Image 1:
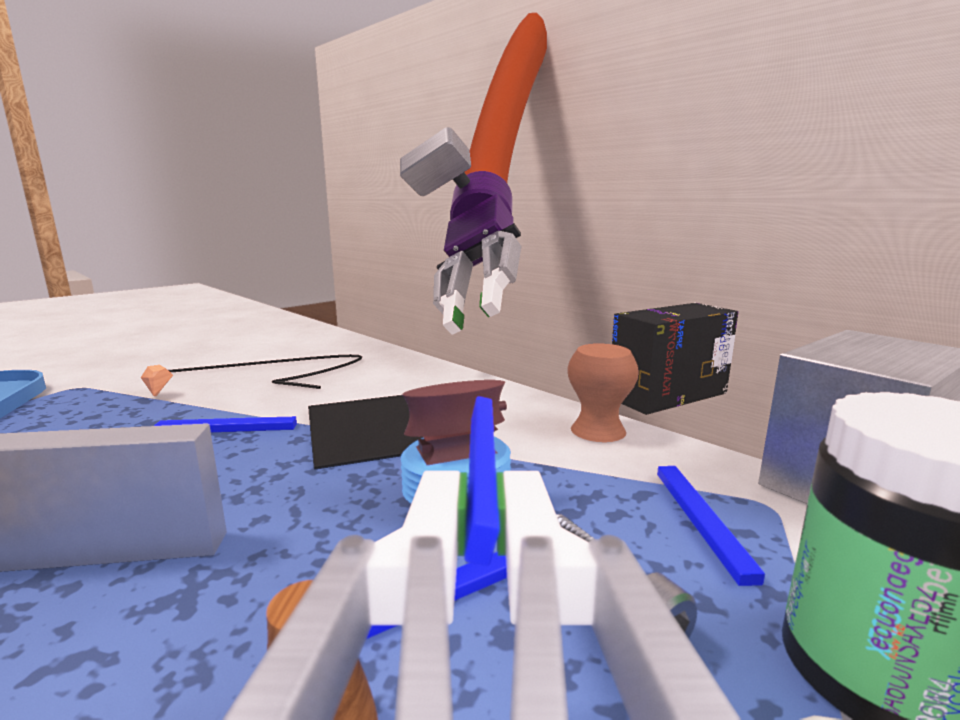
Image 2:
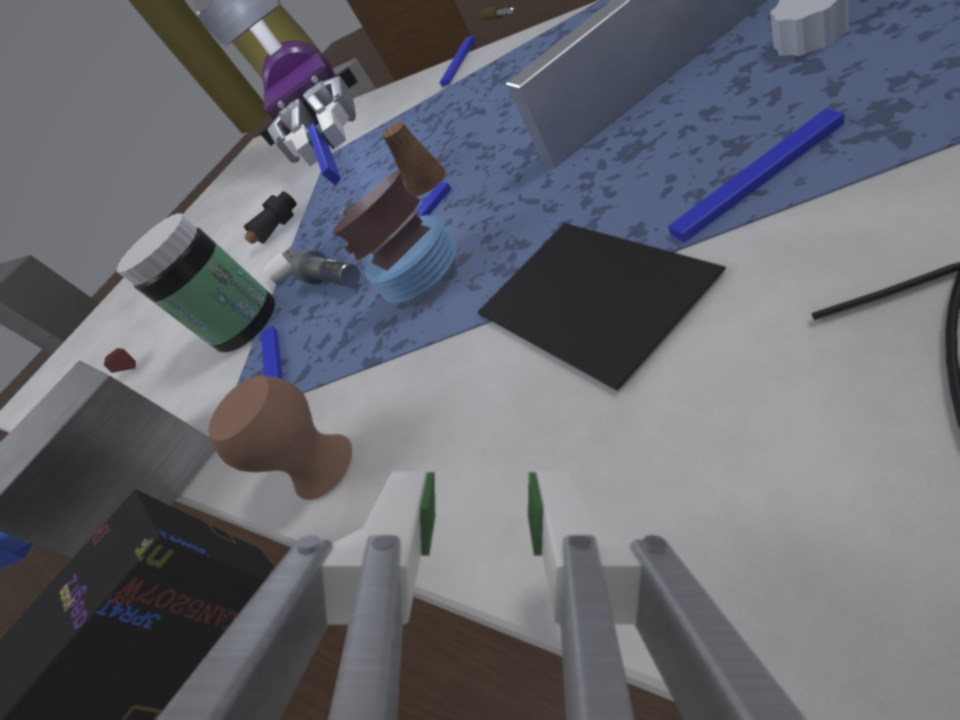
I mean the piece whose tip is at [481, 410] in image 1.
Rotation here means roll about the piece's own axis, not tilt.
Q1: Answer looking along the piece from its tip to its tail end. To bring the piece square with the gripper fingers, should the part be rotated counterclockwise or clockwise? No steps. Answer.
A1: clockwise
